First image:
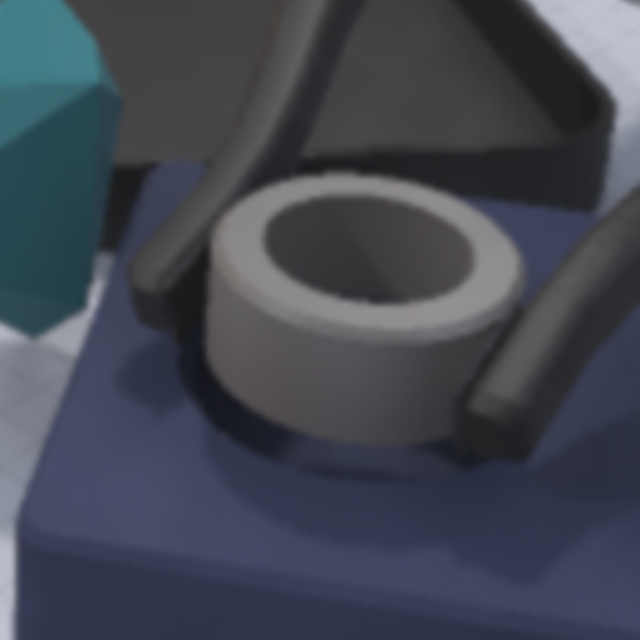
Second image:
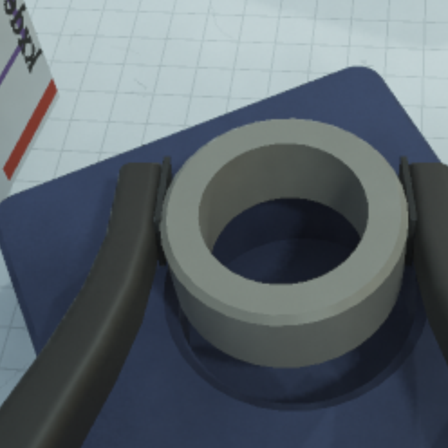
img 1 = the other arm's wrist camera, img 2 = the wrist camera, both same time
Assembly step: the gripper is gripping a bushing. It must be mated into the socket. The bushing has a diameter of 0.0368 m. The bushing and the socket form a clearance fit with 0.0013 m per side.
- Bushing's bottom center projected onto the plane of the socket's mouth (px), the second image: [289, 275]
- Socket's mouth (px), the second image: [296, 285]
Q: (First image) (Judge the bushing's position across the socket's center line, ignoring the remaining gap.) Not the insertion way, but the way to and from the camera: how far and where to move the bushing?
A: 2 mm farther from the camera
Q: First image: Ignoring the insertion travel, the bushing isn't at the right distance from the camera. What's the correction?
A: Move it farther from the camera.
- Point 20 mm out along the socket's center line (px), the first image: [368, 230]
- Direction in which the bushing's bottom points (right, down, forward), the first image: [-0.03, 0.92, 0.39]
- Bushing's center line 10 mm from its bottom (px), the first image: [364, 280]
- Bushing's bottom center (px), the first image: [357, 351]
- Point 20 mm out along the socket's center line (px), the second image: [290, 217]
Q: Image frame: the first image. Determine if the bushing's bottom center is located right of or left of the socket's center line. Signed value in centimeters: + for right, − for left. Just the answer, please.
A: 0.0
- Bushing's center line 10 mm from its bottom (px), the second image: [284, 227]
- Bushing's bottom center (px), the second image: [287, 262]
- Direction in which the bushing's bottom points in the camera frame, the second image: [0.05, 0.56, 0.83]
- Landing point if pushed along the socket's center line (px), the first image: [353, 381]
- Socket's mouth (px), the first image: [353, 370]
